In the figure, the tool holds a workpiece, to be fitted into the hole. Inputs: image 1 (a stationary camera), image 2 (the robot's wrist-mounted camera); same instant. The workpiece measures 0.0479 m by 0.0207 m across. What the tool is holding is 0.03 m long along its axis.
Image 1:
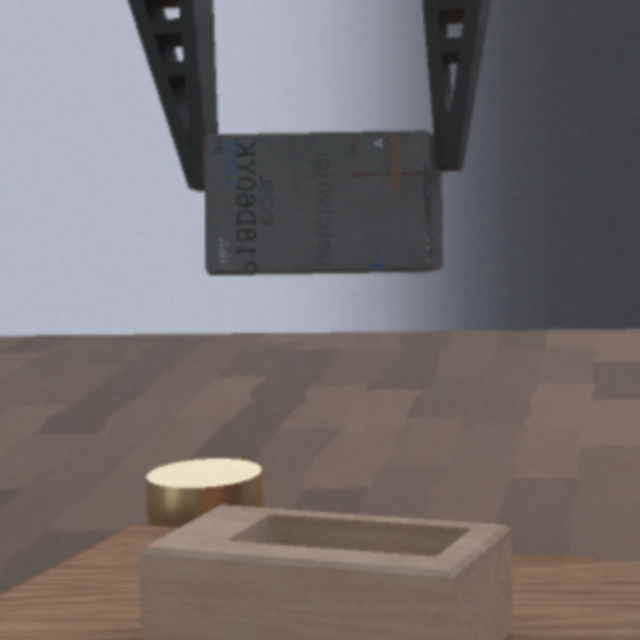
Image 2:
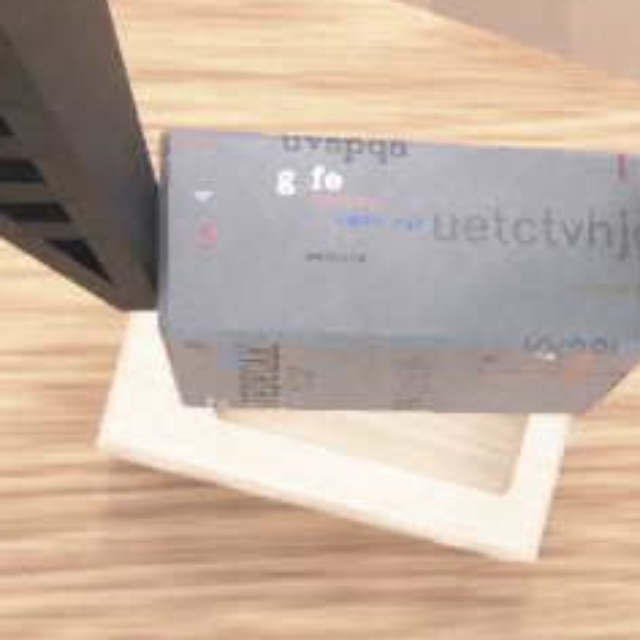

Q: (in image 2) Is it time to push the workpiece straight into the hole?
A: Not yet. Swing the workpiece's top 7° toward the bottom of the picture, pivoting on its leading end. Turn it 15° clockwise, as seen from its top. Move the workpiece 3.7 mm right and 1.7 mm toward the bottom of the picture. Then push it straight in.

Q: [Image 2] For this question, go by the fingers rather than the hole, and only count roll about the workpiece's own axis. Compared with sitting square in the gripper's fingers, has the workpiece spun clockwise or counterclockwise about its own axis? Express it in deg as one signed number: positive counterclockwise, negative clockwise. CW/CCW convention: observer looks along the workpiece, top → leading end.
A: 0
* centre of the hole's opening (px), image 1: [350, 534]
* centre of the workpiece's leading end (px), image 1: [327, 273]
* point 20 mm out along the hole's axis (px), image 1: [347, 444]
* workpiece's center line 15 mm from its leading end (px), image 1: [326, 203]
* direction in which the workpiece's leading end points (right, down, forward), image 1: [0.02, 1.00, -0.02]
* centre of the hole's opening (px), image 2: [379, 394]
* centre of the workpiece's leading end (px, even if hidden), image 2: [389, 327]
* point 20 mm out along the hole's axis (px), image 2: [391, 379]
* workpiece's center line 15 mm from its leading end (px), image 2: [401, 287]
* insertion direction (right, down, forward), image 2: [-0.19, -0.02, 0.98]
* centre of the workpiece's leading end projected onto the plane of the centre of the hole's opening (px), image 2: [356, 383]
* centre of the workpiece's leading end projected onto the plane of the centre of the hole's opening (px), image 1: [334, 532]

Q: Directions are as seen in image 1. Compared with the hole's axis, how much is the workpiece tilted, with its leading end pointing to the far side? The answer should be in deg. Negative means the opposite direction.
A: -7

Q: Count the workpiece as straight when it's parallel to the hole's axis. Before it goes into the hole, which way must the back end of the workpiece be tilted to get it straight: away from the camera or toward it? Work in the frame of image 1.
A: The back end must be tilted 7° toward the camera.
